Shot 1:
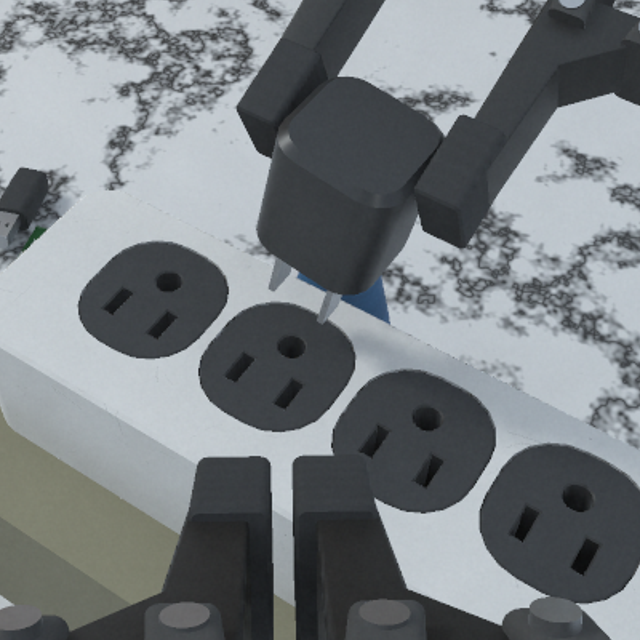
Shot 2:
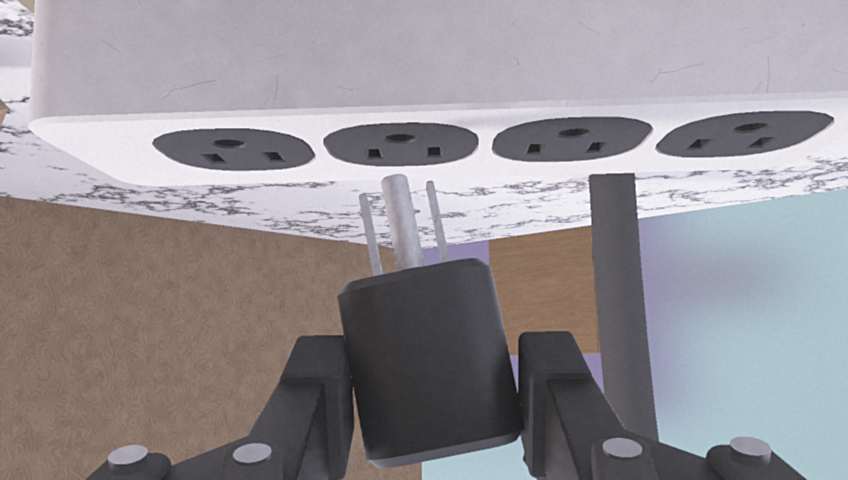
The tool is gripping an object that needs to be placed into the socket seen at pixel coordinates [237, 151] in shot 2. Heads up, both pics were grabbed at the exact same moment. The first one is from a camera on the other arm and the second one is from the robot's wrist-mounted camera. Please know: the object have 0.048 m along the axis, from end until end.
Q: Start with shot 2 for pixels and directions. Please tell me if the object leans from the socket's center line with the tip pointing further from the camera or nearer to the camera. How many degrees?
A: 2° further
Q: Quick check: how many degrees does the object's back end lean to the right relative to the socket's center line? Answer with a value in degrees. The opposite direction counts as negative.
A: +10
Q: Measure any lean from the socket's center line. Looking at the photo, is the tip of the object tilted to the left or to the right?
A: To the left.
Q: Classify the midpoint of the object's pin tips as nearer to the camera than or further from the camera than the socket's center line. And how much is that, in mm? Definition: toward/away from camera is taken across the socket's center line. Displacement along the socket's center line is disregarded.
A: 21 mm nearer
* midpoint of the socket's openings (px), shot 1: [153, 297]
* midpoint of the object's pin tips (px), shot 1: [315, 283]
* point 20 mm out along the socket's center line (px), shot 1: [145, 238]
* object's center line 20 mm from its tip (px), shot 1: [334, 227]
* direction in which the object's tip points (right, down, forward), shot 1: [-0.14, 0.52, 0.84]
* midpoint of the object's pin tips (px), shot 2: [395, 184]
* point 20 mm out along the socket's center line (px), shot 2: [236, 248]
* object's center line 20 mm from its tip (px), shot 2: [416, 291]
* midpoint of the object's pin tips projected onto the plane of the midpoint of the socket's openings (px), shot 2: [394, 124]
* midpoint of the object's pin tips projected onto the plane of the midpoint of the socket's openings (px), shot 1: [314, 315]
